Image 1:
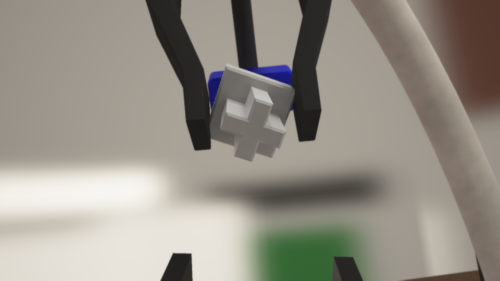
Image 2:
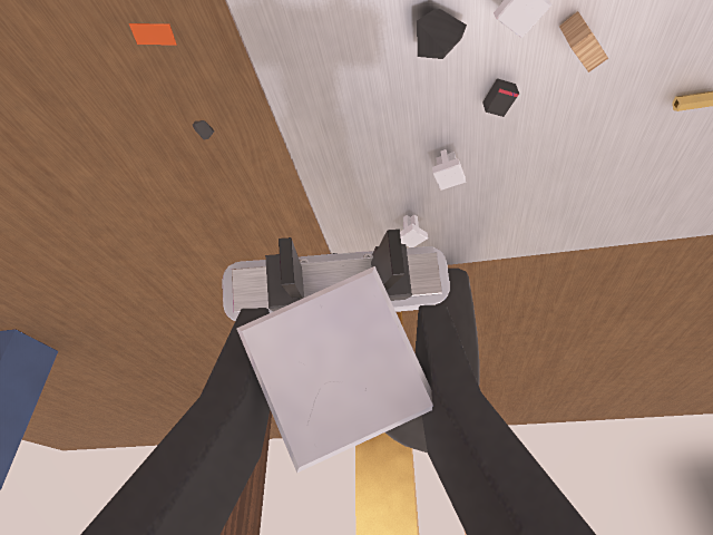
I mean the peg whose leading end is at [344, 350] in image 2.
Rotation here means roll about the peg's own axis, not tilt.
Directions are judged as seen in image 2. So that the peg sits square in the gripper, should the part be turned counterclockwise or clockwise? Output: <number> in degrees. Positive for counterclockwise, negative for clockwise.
-23
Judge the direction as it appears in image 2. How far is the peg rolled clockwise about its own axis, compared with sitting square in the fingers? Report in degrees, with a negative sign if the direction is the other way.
-23
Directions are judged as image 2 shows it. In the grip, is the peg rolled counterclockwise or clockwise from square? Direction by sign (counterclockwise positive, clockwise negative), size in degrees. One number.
23
